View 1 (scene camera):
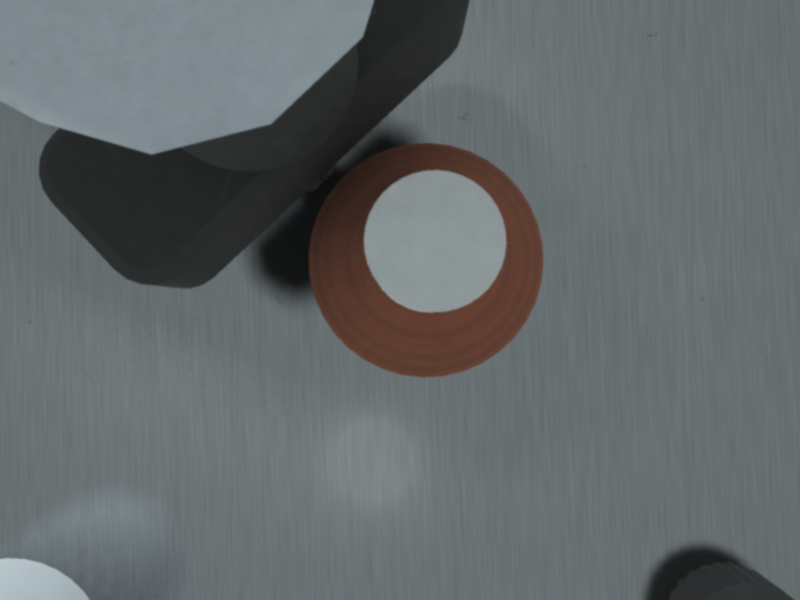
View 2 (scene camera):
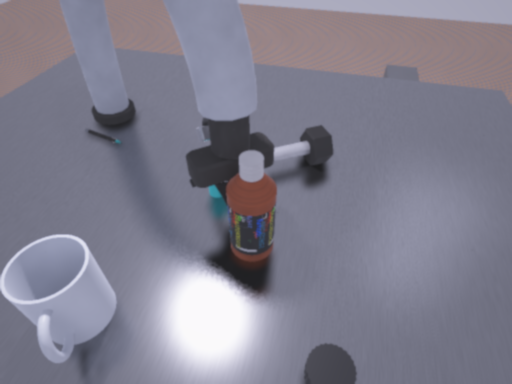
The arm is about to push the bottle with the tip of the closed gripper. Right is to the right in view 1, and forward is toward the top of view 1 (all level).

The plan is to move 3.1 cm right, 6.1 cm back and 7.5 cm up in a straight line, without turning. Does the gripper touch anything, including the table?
Yes
